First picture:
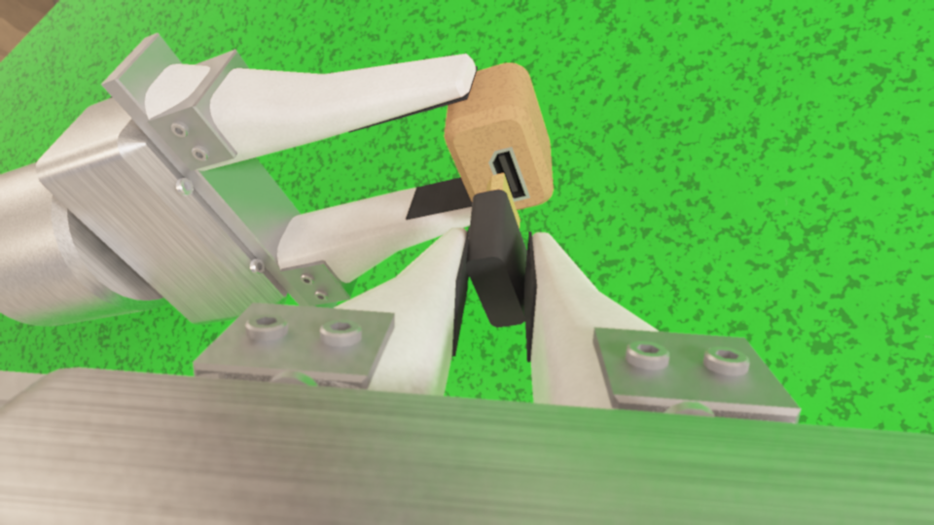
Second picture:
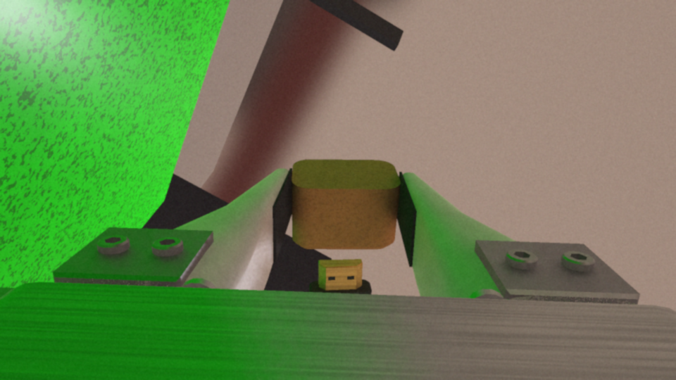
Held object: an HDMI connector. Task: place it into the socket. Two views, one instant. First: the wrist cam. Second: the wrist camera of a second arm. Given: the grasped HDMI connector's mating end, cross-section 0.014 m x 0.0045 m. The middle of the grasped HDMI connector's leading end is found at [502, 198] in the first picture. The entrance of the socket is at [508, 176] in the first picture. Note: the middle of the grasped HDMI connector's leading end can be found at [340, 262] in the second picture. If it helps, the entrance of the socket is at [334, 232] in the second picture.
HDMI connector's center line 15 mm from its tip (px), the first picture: [499, 243]
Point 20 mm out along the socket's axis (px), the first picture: [508, 232]
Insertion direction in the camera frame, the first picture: [0.05, -0.72, 0.69]
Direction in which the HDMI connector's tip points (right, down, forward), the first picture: [0.09, -0.71, 0.70]
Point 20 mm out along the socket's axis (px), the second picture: [332, 284]
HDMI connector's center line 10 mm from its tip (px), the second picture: [340, 288]
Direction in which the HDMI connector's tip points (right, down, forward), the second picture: [0.01, -0.91, -0.42]
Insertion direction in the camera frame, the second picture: [0.03, -0.89, -0.45]
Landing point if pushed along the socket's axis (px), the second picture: [342, 233]
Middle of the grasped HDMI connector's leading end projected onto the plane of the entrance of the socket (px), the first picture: [502, 169]

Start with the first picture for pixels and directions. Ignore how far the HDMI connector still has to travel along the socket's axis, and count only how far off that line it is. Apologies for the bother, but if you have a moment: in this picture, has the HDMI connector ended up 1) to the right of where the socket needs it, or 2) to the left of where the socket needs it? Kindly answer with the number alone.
2

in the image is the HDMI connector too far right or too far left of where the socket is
too far left

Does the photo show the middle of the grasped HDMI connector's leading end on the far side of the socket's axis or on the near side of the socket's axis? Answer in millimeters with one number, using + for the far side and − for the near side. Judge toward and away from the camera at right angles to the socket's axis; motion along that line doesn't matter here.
-2.1

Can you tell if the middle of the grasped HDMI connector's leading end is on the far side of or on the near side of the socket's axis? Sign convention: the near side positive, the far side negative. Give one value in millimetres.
2.1

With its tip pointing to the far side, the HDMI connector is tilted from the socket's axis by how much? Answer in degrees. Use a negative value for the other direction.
0

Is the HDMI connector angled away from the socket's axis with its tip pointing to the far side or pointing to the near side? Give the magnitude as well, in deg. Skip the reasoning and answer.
0°

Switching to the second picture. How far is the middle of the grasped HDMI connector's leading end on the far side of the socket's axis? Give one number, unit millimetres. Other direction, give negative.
-0.4

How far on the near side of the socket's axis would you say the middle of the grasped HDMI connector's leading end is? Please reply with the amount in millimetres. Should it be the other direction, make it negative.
0.4
